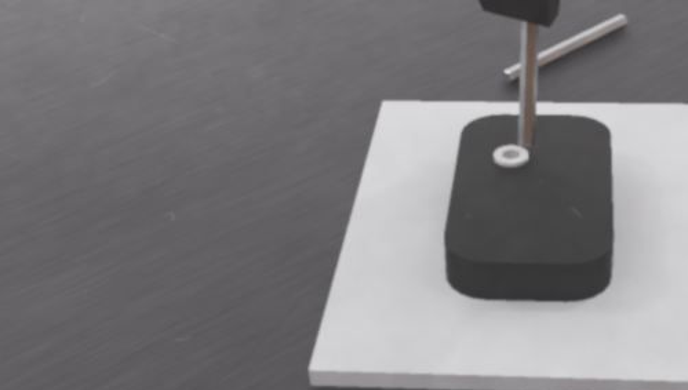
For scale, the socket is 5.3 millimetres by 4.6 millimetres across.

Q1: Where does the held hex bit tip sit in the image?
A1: x=526, y=144
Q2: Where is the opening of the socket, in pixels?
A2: x=511, y=154
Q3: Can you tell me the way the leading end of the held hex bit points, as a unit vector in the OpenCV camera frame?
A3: [-0.02, 0.95, 0.31]
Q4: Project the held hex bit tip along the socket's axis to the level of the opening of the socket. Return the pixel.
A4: x=526, y=149
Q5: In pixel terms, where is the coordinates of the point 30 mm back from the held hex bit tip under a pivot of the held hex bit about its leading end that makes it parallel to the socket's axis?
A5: x=526, y=38
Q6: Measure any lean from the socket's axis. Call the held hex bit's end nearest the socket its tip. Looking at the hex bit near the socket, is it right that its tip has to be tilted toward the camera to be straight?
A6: No
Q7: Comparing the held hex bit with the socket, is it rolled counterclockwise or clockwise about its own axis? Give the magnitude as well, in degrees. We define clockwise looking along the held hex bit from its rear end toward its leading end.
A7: Unclear from this view: probably between 30° clockwise and 7° counterclockwise. A closer look or another angle would help.
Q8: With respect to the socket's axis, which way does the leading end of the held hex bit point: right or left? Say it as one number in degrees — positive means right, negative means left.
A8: -2
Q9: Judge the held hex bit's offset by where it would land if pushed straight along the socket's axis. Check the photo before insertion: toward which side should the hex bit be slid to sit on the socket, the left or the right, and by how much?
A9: The left, 4.0 mm
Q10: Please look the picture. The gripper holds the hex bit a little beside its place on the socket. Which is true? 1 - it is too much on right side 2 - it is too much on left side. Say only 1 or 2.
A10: 1
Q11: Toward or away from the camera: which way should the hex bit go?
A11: Toward the camera
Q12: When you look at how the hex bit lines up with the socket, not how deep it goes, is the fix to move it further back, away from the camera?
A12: No
